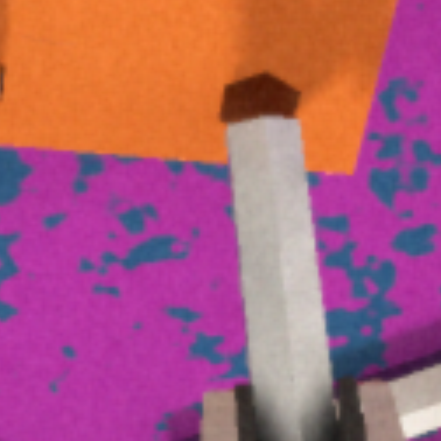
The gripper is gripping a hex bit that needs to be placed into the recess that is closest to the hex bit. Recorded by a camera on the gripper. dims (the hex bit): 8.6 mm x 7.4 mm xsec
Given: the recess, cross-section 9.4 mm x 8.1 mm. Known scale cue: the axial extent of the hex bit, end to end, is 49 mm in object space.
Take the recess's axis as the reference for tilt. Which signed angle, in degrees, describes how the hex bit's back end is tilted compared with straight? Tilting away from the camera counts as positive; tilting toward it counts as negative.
+33.8°

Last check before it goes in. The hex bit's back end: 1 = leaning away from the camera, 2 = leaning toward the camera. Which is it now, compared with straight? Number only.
1

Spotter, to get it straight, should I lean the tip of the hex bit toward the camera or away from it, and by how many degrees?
Away from the camera, 33.8°
